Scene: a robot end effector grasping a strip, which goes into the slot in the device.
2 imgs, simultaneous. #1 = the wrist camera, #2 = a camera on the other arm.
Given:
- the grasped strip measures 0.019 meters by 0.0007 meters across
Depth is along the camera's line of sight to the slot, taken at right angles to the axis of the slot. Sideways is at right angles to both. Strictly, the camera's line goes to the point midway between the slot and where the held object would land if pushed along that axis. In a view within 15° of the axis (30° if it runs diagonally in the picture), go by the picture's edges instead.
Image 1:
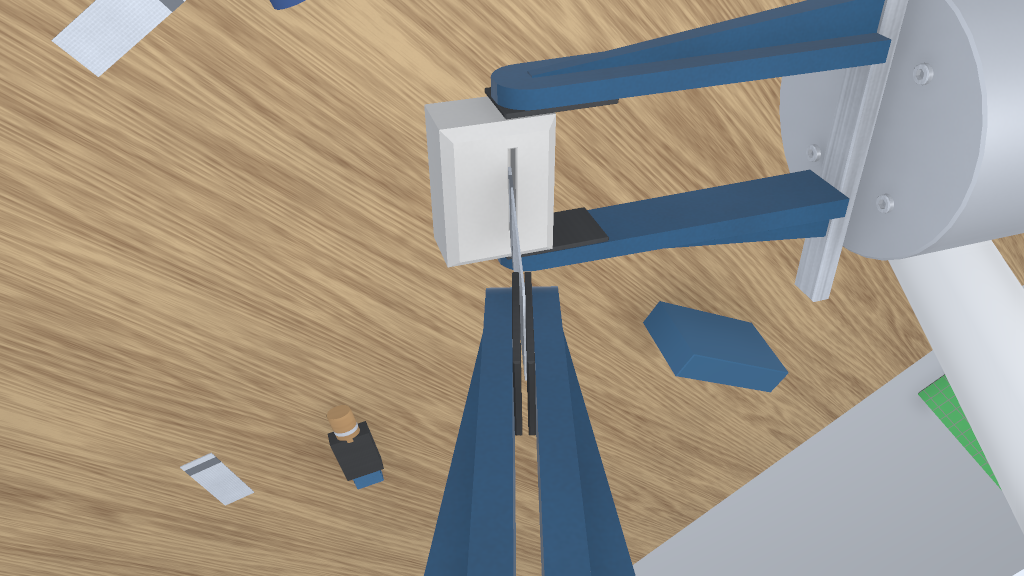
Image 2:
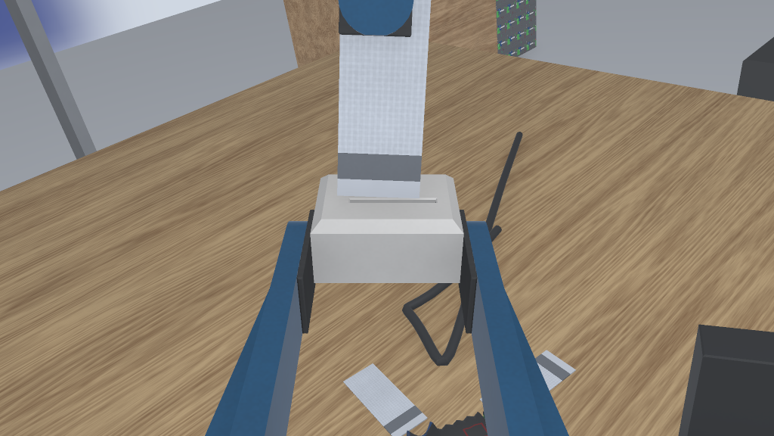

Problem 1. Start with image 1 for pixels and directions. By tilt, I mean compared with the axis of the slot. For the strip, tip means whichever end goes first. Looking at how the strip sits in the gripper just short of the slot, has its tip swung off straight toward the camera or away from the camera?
Its tip has swung 9° away from the camera.

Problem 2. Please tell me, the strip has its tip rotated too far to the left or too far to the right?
Too far to the right.

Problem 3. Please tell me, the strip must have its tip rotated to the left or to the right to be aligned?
To the left.

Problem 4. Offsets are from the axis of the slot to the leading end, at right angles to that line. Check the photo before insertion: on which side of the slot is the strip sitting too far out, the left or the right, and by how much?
The left, 2.2 mm

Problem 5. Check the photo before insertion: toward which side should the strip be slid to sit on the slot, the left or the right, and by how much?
The right, 2.2 mm

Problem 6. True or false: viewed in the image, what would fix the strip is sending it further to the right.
True

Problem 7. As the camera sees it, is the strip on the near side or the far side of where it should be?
the far side

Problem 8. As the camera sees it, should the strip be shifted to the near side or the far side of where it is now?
the near side

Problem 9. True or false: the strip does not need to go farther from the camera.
True
